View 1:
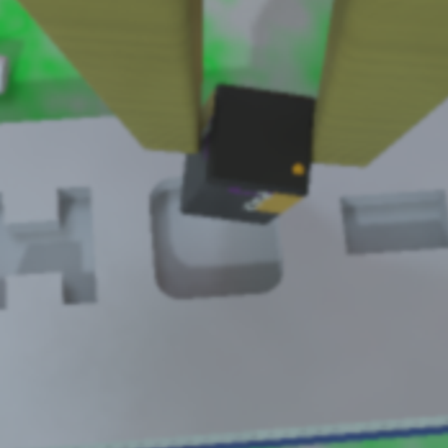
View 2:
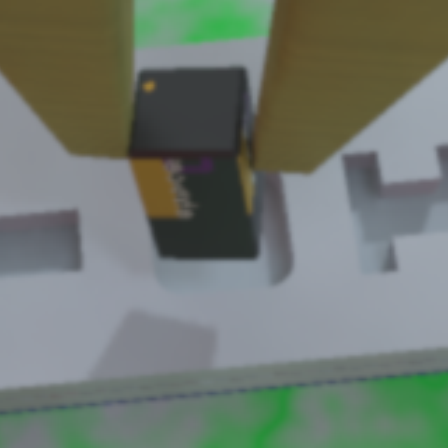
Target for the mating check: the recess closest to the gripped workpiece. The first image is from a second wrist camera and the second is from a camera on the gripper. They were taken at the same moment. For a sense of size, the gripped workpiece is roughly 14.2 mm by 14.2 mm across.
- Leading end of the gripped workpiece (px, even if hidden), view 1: x=228, y=176
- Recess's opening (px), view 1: x=215, y=234
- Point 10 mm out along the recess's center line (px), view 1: x=218, y=216
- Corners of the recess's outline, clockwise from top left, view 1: x=147, y=179, x=273, y=170, x=286, y=292, x=156, y=301
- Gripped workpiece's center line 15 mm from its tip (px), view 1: x=246, y=156
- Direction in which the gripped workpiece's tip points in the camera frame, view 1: [-0.15, 0.16, 0.97]
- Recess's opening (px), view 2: x=219, y=226
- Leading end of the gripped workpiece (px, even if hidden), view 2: x=212, y=219
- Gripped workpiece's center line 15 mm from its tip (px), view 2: x=198, y=159
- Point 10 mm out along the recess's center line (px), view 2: x=220, y=198
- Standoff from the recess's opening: 14 mm
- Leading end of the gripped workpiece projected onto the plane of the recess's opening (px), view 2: x=211, y=257
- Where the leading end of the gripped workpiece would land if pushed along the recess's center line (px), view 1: x=223, y=205
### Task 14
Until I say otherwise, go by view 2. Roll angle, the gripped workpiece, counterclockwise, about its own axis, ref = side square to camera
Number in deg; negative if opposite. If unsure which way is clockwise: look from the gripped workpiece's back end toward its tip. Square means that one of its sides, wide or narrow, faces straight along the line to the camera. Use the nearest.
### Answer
-15
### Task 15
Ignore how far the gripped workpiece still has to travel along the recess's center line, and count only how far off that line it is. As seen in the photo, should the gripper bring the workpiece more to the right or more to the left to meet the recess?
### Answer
It should bring it more to the right.
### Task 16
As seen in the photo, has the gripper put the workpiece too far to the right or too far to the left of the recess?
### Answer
It has put it too far to the left.
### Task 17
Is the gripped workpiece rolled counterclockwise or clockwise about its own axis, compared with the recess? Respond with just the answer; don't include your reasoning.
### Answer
Clockwise
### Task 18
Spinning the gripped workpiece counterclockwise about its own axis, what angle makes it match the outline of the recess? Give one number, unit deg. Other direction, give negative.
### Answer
10
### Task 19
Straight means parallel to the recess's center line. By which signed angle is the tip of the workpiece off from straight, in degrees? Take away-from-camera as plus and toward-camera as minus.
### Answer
-8°
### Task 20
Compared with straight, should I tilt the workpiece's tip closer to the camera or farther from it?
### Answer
Farther from the camera.
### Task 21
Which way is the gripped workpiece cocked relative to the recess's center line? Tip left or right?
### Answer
Right
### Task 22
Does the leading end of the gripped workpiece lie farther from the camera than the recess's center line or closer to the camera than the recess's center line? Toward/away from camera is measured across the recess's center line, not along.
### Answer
Closer
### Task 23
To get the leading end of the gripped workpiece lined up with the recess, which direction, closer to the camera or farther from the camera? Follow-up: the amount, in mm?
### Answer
5 mm farther
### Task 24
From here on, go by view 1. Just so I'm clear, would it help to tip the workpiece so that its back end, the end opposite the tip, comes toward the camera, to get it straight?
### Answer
No
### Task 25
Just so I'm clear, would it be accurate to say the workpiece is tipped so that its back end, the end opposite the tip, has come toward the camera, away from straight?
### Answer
Yes
